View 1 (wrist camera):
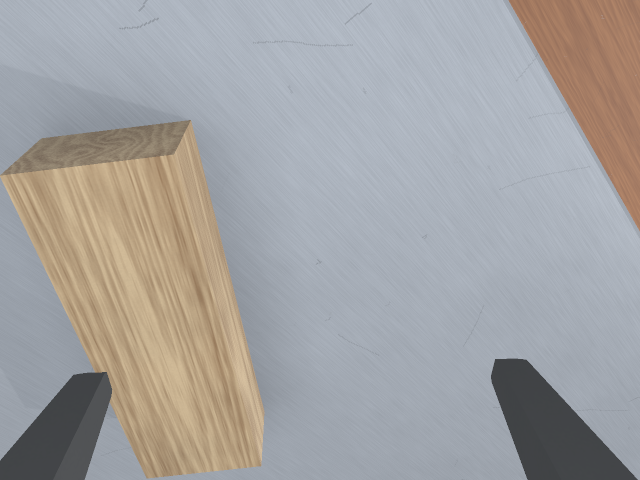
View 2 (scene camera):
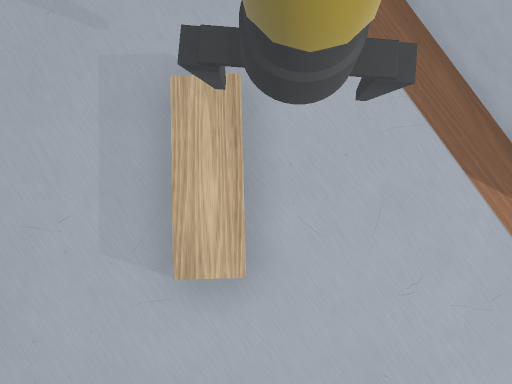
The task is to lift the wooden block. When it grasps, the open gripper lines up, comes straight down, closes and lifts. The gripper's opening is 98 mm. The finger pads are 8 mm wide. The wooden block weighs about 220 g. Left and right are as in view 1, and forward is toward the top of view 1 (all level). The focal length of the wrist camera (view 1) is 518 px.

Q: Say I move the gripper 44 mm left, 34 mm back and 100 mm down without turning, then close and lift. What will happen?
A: A finger hits the wooden block on the way in.

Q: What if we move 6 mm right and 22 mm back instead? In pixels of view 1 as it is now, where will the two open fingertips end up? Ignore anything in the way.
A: [149, 436] and [500, 422]

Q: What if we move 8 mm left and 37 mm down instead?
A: [117, 292] and [429, 283]
